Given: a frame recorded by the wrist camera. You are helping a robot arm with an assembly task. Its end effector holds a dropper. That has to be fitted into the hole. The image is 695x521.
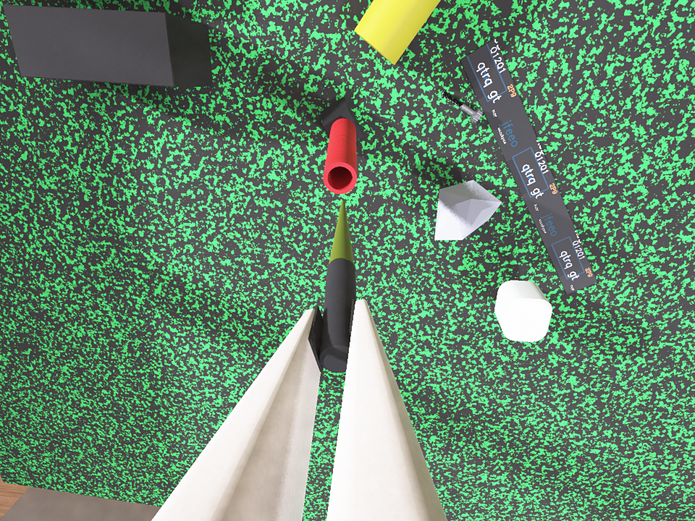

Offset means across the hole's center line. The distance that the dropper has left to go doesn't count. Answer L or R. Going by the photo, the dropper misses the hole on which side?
R
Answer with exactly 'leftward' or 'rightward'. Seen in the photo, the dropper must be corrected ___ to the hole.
leftward
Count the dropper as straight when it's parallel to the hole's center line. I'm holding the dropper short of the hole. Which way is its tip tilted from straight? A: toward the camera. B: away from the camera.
B
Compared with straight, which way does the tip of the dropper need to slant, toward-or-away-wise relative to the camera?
Toward the camera
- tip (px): [343, 202]
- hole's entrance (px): [340, 178]
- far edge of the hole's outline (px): [339, 190]
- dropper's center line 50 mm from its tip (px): [341, 262]
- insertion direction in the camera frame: [0.01, -0.56, 0.83]
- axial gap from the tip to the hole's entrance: 25.8 mm
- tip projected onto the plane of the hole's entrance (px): [344, 180]
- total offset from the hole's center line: 2.3 mm
